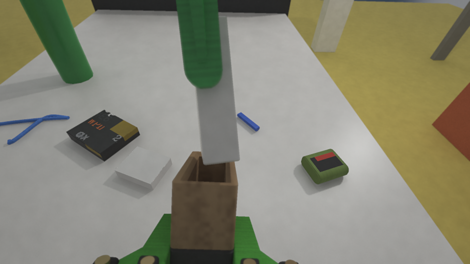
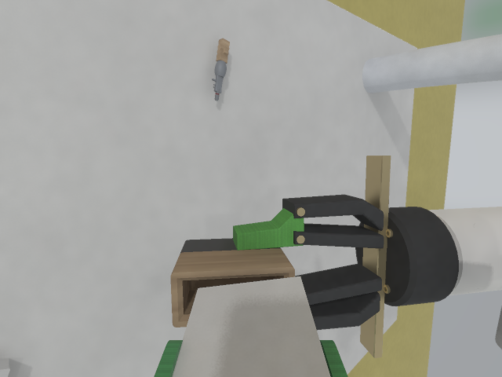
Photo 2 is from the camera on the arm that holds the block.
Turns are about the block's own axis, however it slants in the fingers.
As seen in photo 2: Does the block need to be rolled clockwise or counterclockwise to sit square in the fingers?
Clockwise

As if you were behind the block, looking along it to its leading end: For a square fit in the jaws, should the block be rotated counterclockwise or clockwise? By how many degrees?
Clockwise, 8°
